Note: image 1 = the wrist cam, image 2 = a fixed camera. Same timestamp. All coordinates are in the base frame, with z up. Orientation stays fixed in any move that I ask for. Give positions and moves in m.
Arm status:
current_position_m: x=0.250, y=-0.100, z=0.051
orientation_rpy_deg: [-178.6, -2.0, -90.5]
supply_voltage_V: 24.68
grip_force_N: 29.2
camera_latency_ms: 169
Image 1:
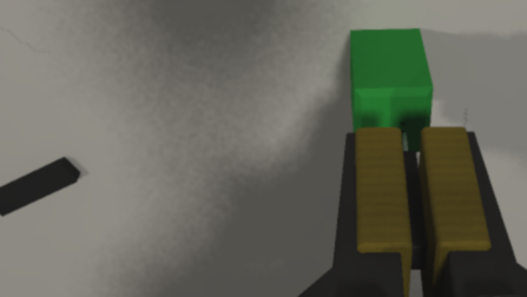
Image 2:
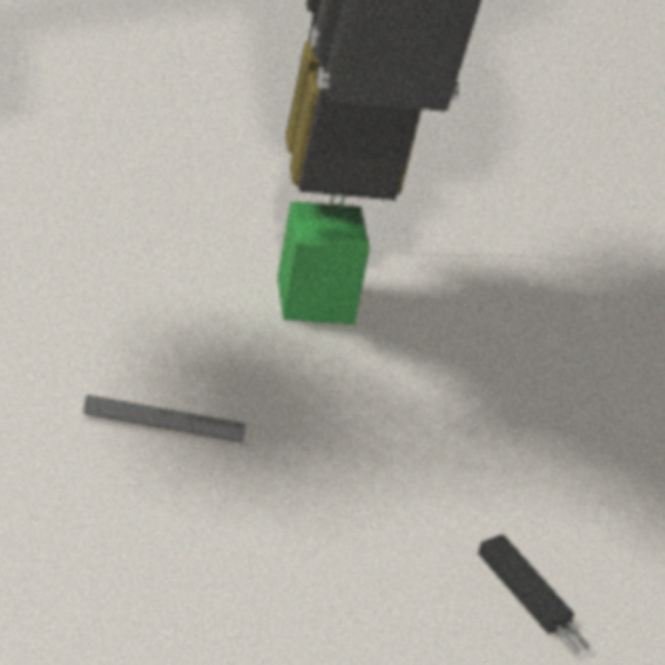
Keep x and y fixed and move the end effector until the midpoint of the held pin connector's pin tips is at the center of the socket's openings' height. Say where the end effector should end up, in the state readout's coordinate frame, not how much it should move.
x=0.250, y=-0.100, z=0.048
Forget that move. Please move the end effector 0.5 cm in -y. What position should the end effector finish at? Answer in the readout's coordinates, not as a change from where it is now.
x=0.250, y=-0.105, z=0.051
